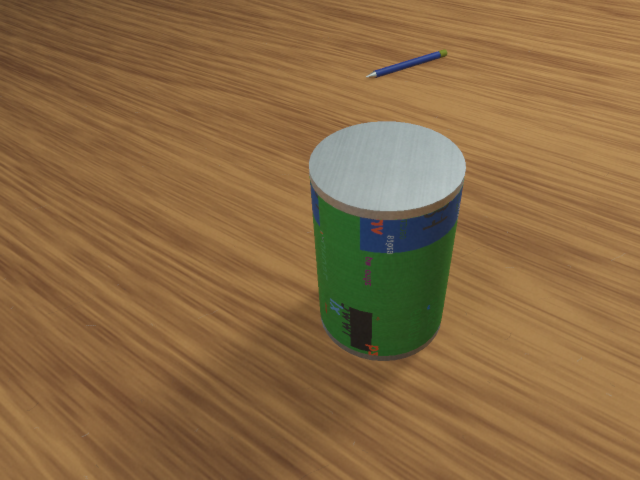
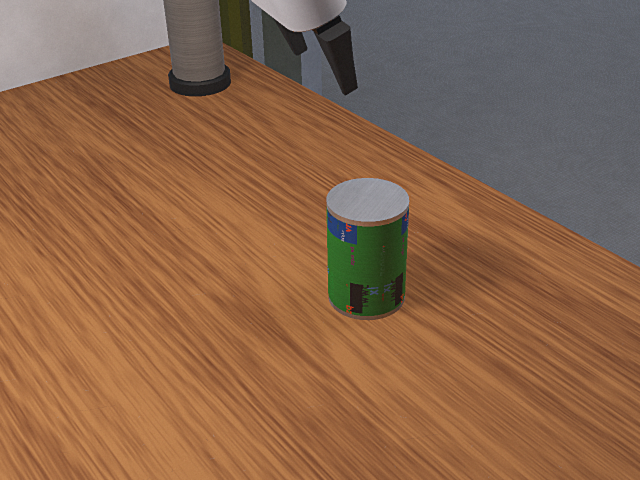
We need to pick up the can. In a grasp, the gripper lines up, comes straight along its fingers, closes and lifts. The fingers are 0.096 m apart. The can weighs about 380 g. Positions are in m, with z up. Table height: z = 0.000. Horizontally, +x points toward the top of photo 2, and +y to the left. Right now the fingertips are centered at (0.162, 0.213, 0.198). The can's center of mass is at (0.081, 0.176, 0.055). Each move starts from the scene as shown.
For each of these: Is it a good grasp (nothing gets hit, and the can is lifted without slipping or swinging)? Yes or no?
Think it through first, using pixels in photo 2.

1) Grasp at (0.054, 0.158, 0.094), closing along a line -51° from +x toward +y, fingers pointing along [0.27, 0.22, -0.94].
Open fingertips: (348, 250) and (428, 210)
Their height above the table: 0.094 m
Way in: clear.
The fingers overlap it by 0.017 m from their tips.
They meet a corner or a slope.
That's too steep for friction to hold.
Answer: No

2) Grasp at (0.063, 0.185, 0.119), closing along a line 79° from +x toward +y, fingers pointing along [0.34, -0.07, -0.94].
Open fingertips: (305, 196) and (414, 205)
Their height above the table: 0.119 m
Way in: clear.
Between the pads: nothing. They close 0.007 m short of it.
Answer: No

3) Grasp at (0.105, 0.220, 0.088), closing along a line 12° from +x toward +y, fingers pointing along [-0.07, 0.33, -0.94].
Open fingertips: (309, 181) and (331, 234)
Their height above the table: 0.088 m
Way in: a finger hits the can at (346, 212).
Answer: No

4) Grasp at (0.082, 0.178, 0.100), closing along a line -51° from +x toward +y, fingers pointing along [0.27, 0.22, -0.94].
Open fingertips: (324, 227) and (404, 189)
Their height above the table: 0.100 m
Way in: clear.
The fingers overlap it by 0.013 m from their tips.
Width at the pads: 0.073 m
Once gripped, the pads press on it head-on.
Weight: about 380 g
Center of mass: (367, 249)
The pads can hold that.
Answer: Yes

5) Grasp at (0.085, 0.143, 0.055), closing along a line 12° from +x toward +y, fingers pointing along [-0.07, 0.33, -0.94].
Open fingertips: (388, 219) and (418, 276)
Their height above the table: 0.055 m
Way in: clear.
The fingers overlap it by 0.028 m from their tips.
They meet a corner or a slope.
That's too steep for friction to hold.
Answer: No

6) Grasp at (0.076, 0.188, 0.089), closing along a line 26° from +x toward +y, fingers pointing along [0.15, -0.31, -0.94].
Open fingertips: (331, 197) and (381, 248)
Their height above the table: 0.089 m
Way in: clear.
The fingers overlap it by 0.025 m from their tips.
Width at the pads: 0.071 m
Once gripped, the pads press on it about 10° from head-on.
Weight: about 380 g
Center of mass: (367, 249)
The pads can hold that.
Answer: Yes
